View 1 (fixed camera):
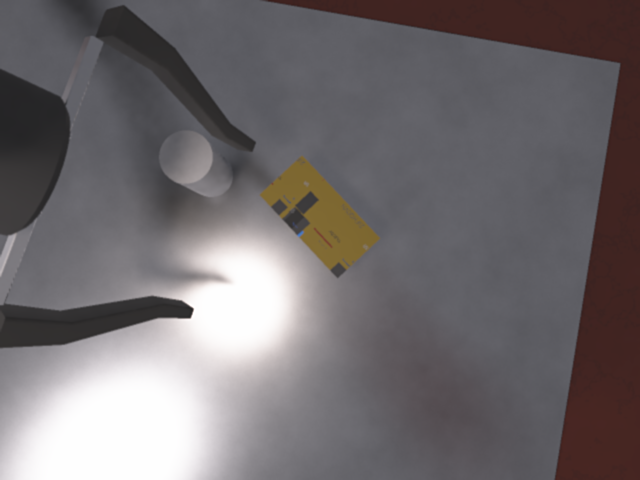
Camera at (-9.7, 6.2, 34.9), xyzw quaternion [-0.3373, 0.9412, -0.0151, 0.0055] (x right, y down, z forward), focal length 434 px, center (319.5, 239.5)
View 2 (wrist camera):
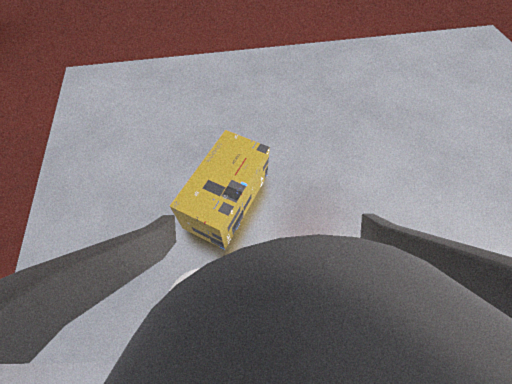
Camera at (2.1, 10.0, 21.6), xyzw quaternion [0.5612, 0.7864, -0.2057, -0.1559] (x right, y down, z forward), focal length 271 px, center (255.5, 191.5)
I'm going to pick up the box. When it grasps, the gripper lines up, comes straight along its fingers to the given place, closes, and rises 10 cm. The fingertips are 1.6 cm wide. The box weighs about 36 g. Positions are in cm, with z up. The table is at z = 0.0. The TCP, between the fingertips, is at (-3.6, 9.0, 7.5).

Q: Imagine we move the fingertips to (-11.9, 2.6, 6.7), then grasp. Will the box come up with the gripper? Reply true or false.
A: false
